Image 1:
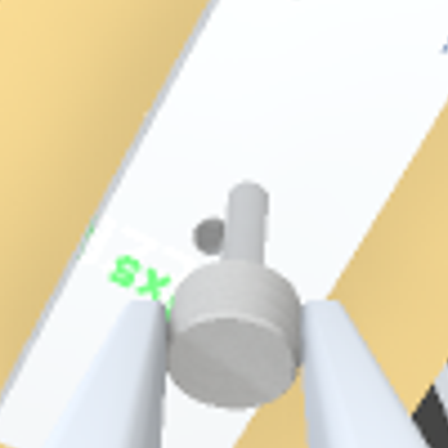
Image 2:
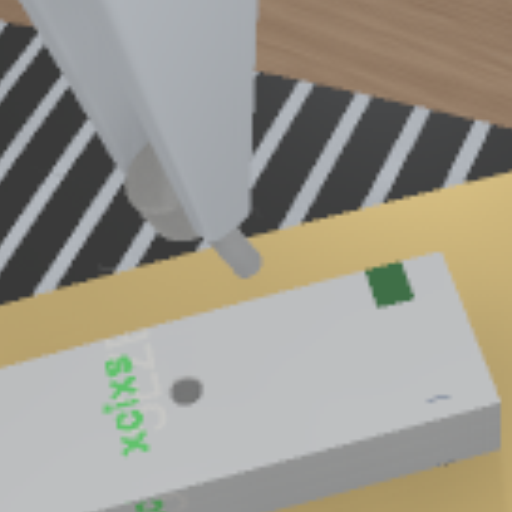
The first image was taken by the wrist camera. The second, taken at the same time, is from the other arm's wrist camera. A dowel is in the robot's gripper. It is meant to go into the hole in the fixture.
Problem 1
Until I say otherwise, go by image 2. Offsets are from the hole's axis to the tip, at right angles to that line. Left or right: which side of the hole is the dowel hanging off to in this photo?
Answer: right

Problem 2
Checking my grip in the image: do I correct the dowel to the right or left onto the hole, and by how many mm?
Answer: Left, 16 mm

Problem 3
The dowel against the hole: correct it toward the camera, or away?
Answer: toward the camera

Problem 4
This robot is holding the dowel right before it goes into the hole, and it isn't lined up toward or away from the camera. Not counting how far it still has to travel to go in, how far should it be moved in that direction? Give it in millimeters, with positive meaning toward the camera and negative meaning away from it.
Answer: +3 mm
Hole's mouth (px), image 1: (213, 238)
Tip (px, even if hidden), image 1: (248, 196)
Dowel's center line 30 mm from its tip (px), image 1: (231, 364)
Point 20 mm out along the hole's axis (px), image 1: (211, 294)
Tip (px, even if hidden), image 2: (249, 265)
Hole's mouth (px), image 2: (186, 390)
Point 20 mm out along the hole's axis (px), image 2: (164, 323)
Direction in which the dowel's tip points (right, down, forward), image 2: [0.34, 0.37, 0.87]
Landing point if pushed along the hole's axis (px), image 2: (269, 353)
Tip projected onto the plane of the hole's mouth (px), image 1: (246, 137)
